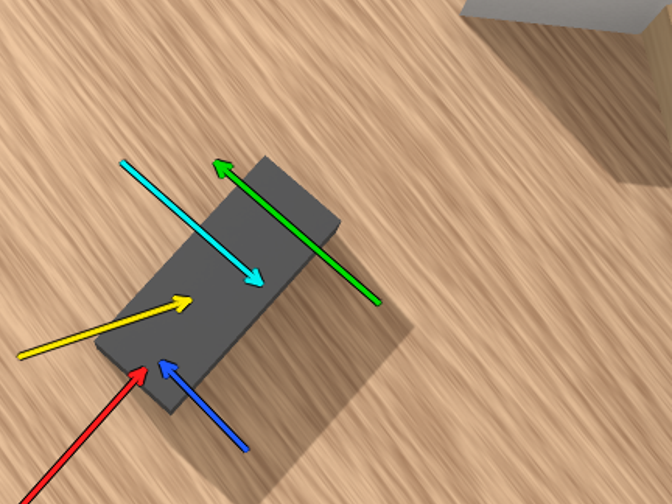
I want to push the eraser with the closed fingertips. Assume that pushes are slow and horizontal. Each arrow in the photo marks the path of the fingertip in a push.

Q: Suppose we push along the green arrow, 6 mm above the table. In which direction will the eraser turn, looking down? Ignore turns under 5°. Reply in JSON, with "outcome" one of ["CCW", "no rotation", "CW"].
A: {"outcome": "CCW"}
